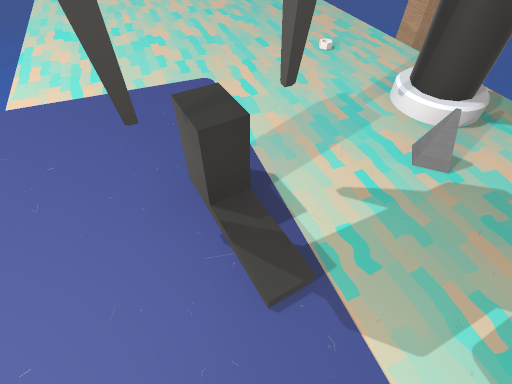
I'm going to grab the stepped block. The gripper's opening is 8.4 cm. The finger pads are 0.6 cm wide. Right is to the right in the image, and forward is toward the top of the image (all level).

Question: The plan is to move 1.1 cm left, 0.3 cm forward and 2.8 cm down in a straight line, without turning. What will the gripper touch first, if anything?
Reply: Nothing
